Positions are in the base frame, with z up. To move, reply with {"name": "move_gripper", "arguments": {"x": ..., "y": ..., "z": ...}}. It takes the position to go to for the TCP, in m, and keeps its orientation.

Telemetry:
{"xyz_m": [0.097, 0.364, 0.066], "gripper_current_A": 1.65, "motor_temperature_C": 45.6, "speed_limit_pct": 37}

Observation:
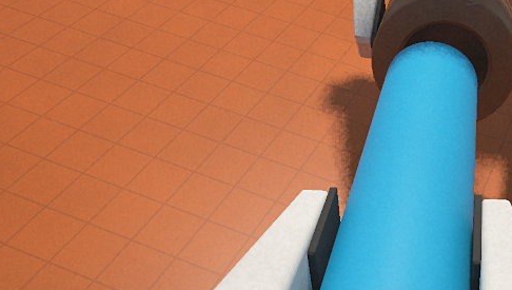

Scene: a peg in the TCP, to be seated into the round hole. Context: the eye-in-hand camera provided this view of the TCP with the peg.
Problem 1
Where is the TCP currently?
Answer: [0.097, 0.364, 0.066]
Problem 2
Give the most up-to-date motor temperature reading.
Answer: 45.6 C
